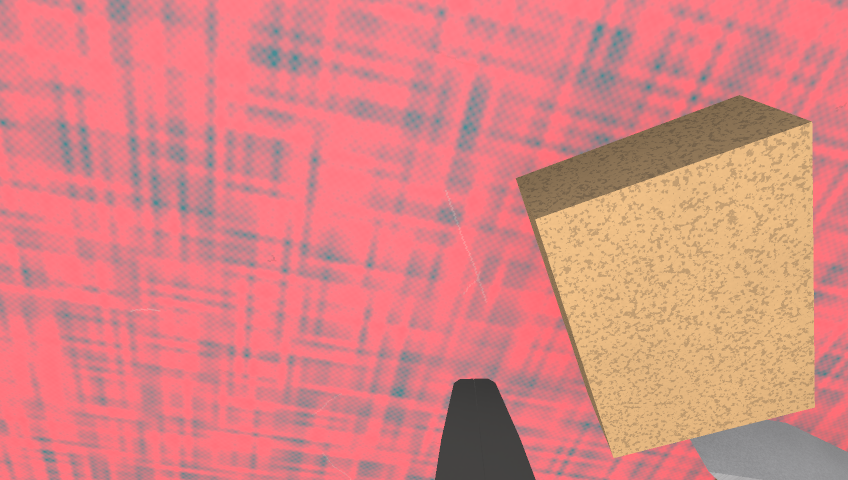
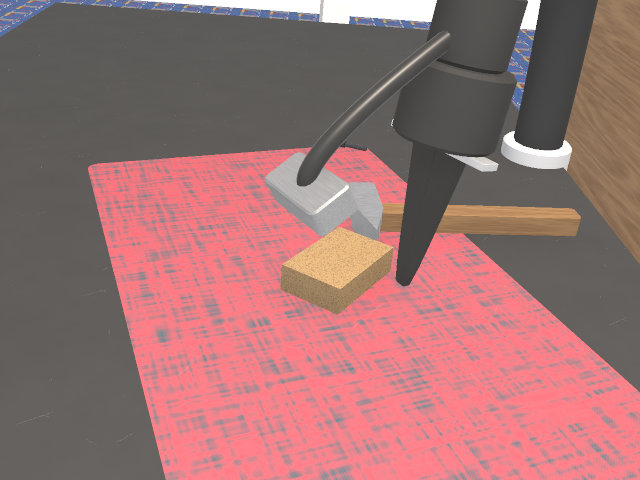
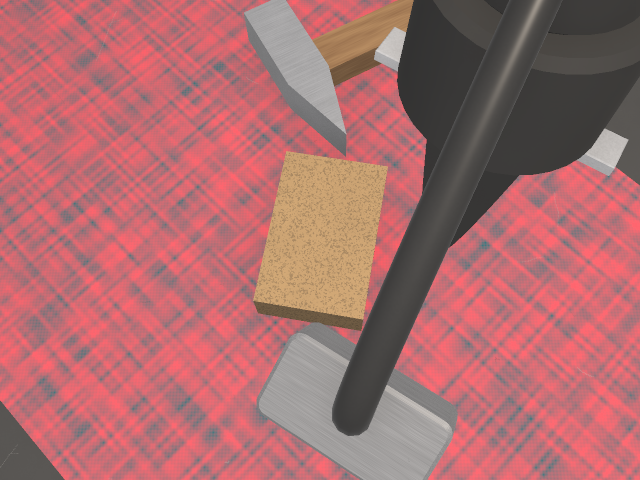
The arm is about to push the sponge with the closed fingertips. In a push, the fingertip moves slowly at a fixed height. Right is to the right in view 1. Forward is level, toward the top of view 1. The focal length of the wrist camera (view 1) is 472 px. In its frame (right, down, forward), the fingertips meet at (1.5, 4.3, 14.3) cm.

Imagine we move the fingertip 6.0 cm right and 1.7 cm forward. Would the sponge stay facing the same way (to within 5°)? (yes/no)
no

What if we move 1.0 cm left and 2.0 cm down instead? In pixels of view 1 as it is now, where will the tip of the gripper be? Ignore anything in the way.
(438, 339)

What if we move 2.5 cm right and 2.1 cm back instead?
(547, 430)

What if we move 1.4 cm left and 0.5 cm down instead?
(427, 371)
